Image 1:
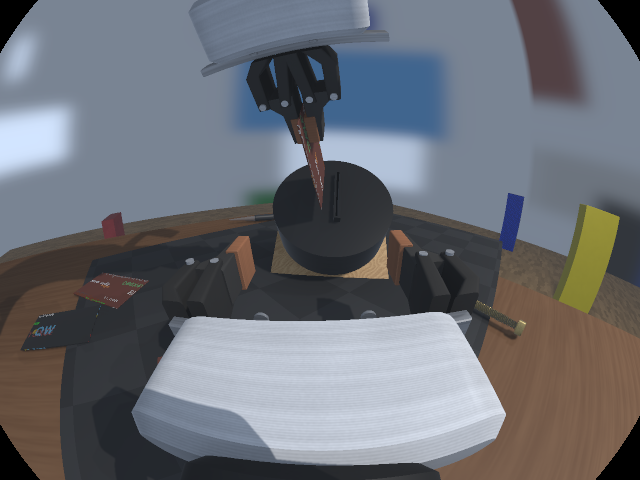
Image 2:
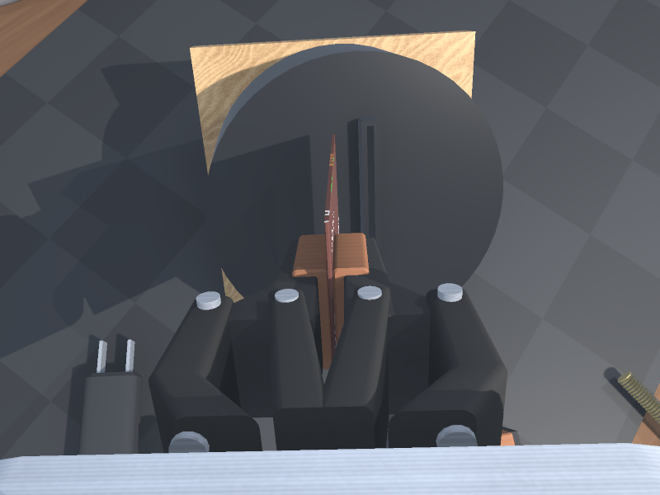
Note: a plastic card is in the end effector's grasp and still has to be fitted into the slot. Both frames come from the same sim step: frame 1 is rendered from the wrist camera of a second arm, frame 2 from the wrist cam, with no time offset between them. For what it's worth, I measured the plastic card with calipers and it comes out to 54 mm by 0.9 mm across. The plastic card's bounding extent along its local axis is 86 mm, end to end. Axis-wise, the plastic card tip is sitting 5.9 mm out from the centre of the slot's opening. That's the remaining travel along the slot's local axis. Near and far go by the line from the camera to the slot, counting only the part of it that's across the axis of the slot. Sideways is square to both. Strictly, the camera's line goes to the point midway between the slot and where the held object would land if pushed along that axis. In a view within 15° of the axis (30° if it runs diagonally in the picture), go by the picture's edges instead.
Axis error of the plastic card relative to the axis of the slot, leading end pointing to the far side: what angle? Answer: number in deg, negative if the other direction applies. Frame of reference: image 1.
-1.1
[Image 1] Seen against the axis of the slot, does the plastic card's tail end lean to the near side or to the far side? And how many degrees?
1.1° to the far side
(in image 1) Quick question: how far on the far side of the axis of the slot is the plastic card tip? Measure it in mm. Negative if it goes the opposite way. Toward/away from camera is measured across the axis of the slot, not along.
0.4
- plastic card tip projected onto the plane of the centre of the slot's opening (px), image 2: (334, 203)
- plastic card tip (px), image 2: (336, 208)
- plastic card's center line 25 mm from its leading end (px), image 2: (336, 234)
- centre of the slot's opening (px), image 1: (337, 192)
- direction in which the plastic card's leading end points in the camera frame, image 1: [0.18, 0.50, 0.85]
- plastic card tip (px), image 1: (323, 187)
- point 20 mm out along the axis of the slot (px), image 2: (383, 219)
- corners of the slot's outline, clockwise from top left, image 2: (366, 126), (373, 125), (375, 266), (369, 267)
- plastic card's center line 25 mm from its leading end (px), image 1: (318, 167)
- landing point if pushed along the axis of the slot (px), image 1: (323, 191)
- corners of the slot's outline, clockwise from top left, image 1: (336, 171), (339, 171), (338, 215), (335, 215)
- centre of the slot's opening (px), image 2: (371, 200)
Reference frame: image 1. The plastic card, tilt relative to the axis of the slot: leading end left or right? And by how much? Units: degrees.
8.8° right
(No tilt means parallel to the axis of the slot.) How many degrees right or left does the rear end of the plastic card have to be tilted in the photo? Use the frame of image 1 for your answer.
8.8° right.
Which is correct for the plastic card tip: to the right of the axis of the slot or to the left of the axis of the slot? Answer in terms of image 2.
left
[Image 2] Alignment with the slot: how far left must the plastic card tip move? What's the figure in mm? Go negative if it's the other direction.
-12.7
